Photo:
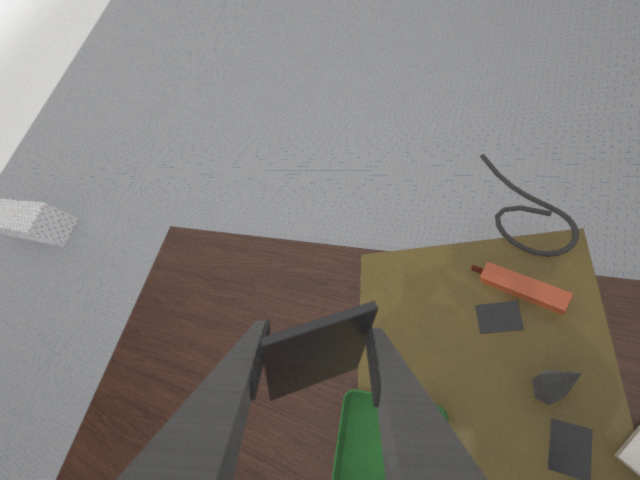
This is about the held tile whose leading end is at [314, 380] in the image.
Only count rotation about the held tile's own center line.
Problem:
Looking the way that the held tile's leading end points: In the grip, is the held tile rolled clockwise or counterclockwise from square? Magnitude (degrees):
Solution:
Counterclockwise, 24°

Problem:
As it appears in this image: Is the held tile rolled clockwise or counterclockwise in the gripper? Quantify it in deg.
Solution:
Counterclockwise, 24°
